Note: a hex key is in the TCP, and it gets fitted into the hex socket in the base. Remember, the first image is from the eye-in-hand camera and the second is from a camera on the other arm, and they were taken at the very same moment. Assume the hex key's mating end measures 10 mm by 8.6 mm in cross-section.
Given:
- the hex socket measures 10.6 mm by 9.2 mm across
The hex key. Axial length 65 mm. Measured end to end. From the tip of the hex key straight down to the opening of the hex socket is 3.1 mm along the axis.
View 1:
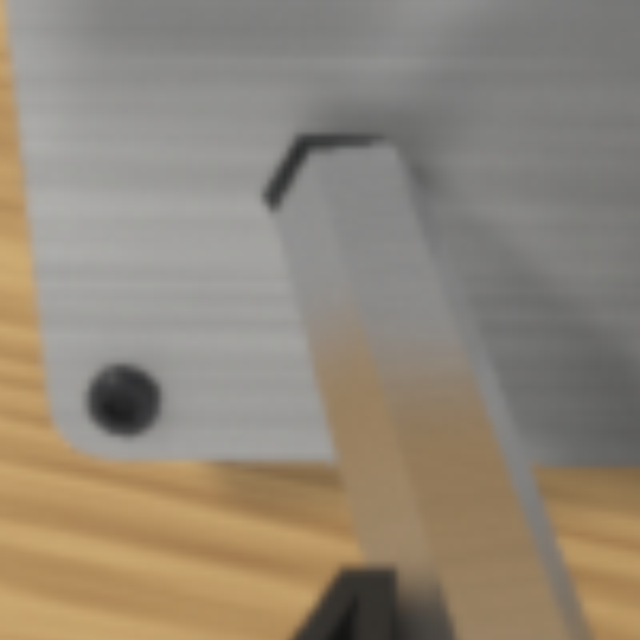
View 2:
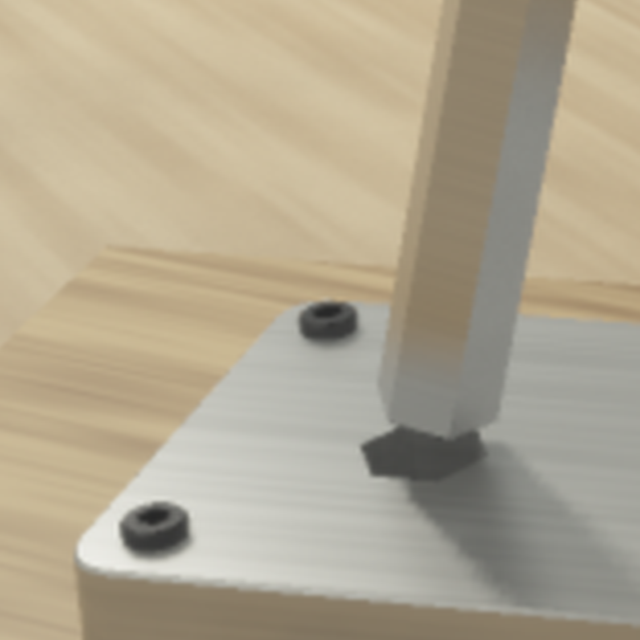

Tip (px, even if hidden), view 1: [350, 203]
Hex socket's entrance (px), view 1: [343, 197]
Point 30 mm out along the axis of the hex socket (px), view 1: [299, 460]
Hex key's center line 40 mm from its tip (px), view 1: [474, 592]
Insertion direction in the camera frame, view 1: [0.04, -0.50, 0.86]
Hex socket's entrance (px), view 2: [424, 450]
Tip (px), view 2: [436, 409]
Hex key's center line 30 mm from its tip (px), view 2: [496, 71]
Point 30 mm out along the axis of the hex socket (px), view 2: [399, 97]
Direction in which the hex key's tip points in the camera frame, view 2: [-0.22, 0.90, 0.37]
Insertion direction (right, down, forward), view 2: [0.00, 0.94, 0.33]
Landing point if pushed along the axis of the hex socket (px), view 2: [438, 444]
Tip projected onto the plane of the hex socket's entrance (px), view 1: [354, 181]

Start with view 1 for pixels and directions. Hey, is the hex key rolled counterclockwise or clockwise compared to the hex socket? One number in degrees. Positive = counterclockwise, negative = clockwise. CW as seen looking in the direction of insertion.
0

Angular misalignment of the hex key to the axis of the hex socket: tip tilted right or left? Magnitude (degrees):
Left, 13°

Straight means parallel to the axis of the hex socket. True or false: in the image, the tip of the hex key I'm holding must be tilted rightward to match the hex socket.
True

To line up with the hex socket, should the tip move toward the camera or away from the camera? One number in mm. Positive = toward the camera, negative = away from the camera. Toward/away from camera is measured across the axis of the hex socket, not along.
-1

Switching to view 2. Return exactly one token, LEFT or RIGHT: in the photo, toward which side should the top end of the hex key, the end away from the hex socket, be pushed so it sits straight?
LEFT
